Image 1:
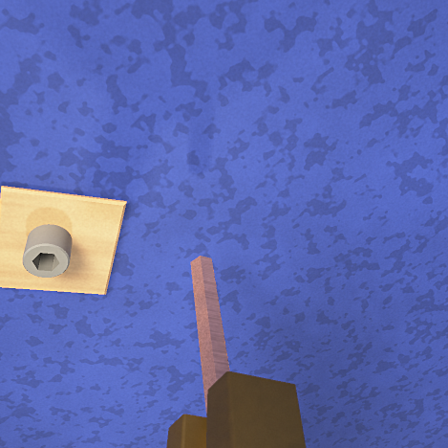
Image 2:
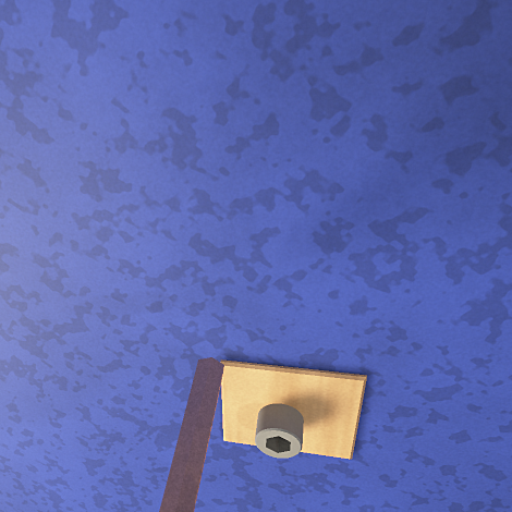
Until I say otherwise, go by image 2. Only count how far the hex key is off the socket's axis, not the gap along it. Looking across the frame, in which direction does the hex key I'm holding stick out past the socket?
To the left.
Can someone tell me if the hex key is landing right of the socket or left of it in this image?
It's landing left of it.
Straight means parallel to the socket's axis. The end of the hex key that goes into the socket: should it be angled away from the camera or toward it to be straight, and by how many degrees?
Away from the camera, 3°
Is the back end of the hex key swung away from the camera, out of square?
Yes
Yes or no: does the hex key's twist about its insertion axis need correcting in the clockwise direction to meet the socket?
No
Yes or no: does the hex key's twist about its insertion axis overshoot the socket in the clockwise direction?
Yes
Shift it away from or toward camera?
Away
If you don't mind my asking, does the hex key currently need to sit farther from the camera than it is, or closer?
farther
